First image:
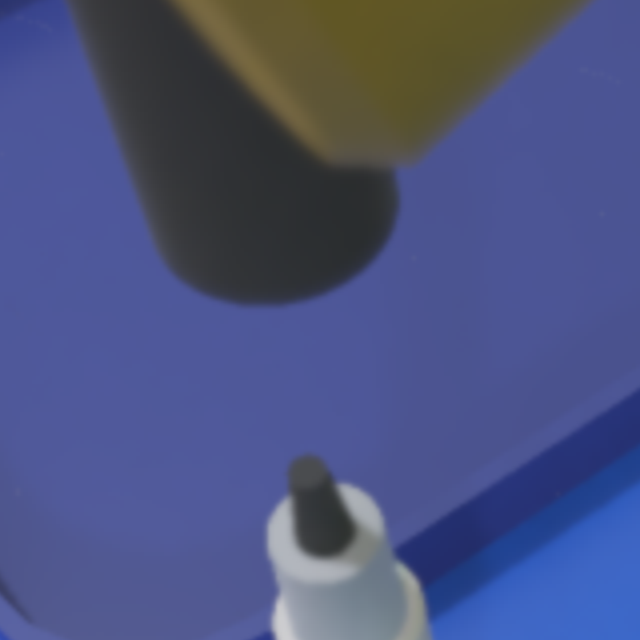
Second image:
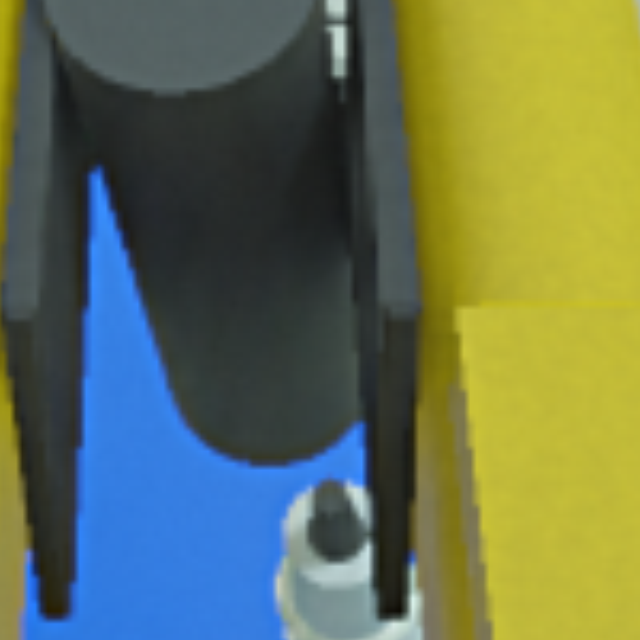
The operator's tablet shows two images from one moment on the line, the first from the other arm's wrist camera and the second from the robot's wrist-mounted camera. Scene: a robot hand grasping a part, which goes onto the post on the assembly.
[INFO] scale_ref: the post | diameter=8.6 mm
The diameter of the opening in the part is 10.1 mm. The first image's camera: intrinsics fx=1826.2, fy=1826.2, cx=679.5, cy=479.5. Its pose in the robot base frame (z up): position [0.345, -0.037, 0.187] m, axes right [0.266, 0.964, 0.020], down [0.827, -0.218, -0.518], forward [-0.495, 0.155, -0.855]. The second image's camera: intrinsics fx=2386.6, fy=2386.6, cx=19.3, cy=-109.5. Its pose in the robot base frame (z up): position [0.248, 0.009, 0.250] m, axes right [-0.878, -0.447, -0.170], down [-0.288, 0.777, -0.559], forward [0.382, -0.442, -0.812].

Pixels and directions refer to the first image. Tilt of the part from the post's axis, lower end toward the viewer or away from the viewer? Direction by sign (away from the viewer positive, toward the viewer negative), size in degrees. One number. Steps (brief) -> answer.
Lower end at x=275, y=210
10 mm back along its center line: x=239, y=73
If it were straight, that would be at x=239, y=71
The difference has a component of 1.2 px toward the viewer
At about 15.74 px/mm, that's 1.2 / 15.74 = 0.1 mm
Its back end leans asin(0.1 / 10) = 1° that way, so its lower end points away from the viewer
=> 1
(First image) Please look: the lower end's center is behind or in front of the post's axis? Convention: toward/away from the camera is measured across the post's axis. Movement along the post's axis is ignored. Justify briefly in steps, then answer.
The first image: lower end at x=275, y=210, post at x=307, y=471
The second image: lower end at x=271, y=368, post at x=330, y=495
Let g be the gap along the axis, d the offset away from the first image's camera, and s the offset to the right in the first image
s ≈ 2.2 mm
In the first image it looks 13.3 mm out along the axis: 0.54 g + 0.84 d - 0.01 s = 13.3
In the second image it looks 7.9 mm out along the axis: 0.35 g - 0.46 d - 0.82 s = 7.9
Solving: g = 26.3 mm, d = -1.1 mm
=> in front
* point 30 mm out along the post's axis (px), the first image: x=214, y=156
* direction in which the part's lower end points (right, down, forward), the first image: [-0.02, 0.51, 0.86]
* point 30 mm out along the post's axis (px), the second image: x=297, y=318
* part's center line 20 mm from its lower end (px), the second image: x=237, y=220
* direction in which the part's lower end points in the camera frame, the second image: [0.18, 0.56, 0.81]
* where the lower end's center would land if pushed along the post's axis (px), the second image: x=303, y=519
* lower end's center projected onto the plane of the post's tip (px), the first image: x=345, y=477
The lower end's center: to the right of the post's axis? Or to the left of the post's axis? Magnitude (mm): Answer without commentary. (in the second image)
2.1 mm left
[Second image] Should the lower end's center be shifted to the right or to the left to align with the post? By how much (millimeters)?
2.1 mm right
